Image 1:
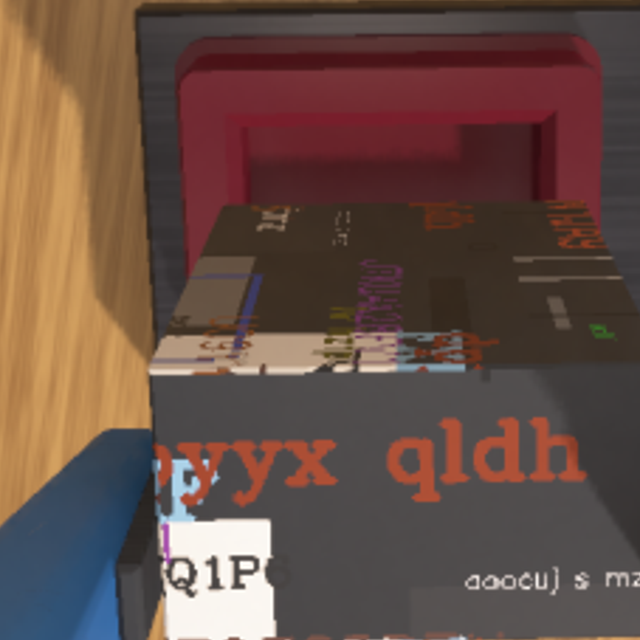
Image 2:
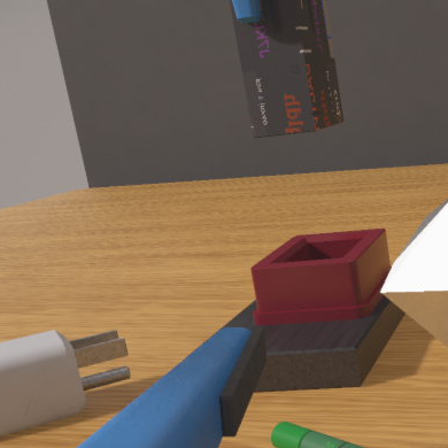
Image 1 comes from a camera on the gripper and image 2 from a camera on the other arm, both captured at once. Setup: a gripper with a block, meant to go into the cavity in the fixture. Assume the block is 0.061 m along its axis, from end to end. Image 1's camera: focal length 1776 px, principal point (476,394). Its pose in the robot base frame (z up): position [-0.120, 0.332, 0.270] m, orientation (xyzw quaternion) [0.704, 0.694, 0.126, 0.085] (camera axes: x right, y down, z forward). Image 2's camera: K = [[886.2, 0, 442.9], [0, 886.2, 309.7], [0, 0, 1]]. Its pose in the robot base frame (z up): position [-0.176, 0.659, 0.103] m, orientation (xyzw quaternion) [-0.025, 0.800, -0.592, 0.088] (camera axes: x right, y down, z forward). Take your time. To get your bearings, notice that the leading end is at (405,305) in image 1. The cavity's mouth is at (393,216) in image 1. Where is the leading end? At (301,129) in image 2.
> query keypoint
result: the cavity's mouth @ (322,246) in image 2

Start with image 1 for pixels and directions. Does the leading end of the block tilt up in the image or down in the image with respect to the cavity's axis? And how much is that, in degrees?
1 degree up
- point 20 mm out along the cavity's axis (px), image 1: (395,248)
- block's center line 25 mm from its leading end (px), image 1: (406,371)
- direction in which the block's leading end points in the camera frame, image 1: [-0.04, -0.31, 0.95]
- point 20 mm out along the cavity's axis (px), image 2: (314,195)
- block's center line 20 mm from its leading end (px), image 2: (292,74)
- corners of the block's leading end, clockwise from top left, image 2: (253,138), (288,128), (344,122), (316,131)
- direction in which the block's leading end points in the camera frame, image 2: [0.12, 0.96, 0.26]
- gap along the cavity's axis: 45.0 mm
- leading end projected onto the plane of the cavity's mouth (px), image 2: (319,247)
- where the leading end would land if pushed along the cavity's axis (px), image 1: (398,222)
